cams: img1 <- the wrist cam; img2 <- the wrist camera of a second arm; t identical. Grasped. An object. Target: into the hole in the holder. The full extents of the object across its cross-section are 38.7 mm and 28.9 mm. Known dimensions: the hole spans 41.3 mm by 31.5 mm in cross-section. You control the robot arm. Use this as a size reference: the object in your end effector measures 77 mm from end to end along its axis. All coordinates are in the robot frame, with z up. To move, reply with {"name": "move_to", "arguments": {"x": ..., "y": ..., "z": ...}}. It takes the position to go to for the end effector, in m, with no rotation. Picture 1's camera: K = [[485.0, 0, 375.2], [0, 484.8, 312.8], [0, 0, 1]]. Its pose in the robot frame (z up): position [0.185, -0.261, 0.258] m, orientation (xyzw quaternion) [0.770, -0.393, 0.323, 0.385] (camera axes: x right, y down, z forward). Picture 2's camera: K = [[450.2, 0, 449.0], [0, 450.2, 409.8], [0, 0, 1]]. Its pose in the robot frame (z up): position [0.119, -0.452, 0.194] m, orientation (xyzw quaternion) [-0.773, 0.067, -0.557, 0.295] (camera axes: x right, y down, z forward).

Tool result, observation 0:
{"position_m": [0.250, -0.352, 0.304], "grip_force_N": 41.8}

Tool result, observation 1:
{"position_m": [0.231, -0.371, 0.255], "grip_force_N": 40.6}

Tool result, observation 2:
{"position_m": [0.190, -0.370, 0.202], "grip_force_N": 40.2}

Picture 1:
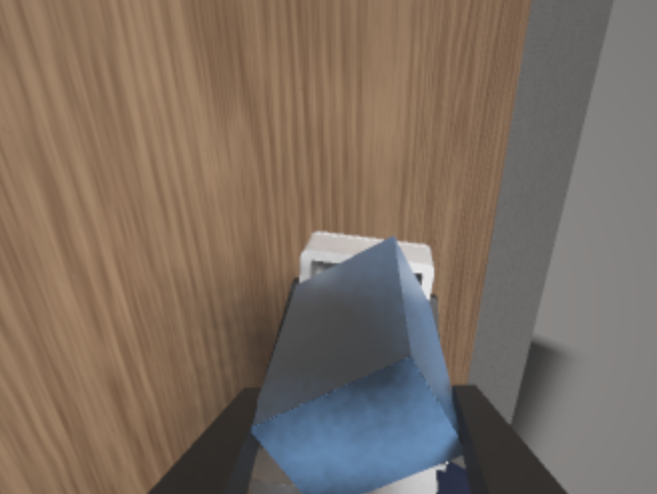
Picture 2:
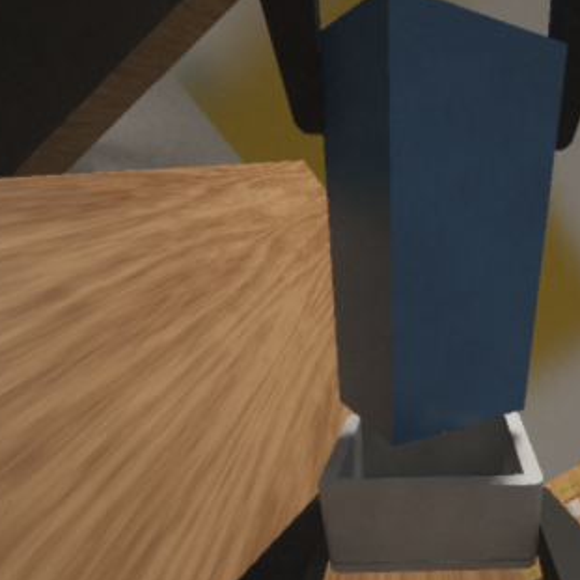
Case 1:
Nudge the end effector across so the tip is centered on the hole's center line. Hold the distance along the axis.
{"name": "move_to", "arguments": {"x": 0.184, "y": -0.375, "z": 0.202}}
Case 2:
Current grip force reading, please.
40.2 N
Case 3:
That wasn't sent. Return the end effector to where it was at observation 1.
{"name": "move_to", "arguments": {"x": 0.231, "y": -0.371, "z": 0.255}}
